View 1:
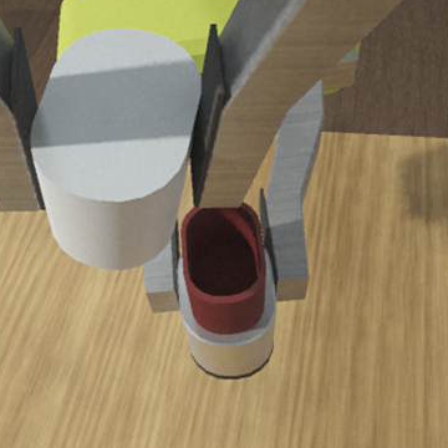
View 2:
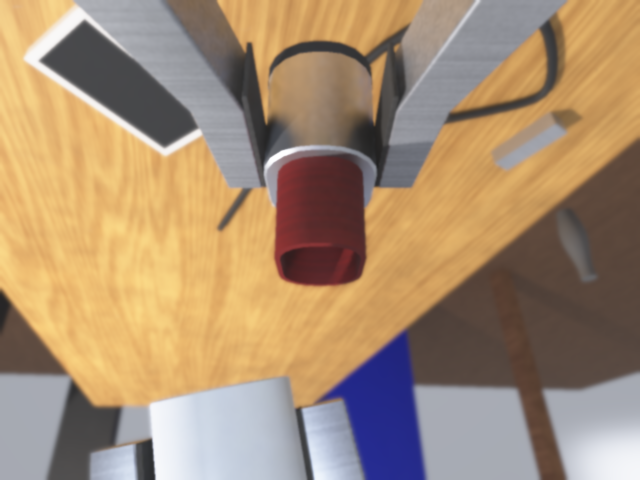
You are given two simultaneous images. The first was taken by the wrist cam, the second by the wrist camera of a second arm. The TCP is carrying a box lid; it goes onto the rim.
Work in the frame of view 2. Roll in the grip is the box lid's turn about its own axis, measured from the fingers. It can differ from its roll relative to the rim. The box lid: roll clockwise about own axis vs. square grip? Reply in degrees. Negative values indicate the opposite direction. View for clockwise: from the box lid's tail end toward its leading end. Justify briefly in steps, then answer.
Across its leading end, its midline runs from (153, 403) to (283, 377)
Square in the fingers, that would run from (156, 403) to (283, 376)
So it's rolled about 15° clockwise
So: 15
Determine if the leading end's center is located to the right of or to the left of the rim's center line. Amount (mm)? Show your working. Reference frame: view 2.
Leading end at (220, 389), rim at (320, 267)
Gap along the axis ≈ 26.9 mm
Pushed straight on, it lands at (230, 266)
Its miss has a component of 89.7 px to the left
Scale that way ≈ 4.37 px/mm
Offset = 89.7 / 4.37 = 20.5 mm
So: left, 20.5 mm
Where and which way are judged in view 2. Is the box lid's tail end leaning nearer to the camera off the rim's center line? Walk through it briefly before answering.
If it were straight, the box lid would be seen about 86° from end-on
It's seen about 89° from end-on
Its tail end leans 89 - 86 = 3° further from the camera, so its leading end points nearer to the camera
So: no
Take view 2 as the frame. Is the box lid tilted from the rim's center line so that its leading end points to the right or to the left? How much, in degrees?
left, 12°
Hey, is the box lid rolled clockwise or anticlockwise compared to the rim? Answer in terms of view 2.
clockwise
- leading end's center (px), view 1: (119, 193)
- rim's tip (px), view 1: (222, 248)
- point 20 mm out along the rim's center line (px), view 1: (217, 202)
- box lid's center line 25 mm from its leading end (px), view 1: (117, 116)
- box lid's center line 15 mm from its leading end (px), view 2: (230, 468)
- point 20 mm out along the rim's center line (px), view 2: (320, 356)
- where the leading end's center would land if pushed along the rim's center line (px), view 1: (140, 254)
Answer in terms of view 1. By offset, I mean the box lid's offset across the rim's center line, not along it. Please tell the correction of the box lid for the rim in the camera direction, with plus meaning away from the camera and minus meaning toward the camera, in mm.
-3.3 mm
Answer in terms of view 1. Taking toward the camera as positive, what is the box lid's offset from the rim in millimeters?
-3.3 mm
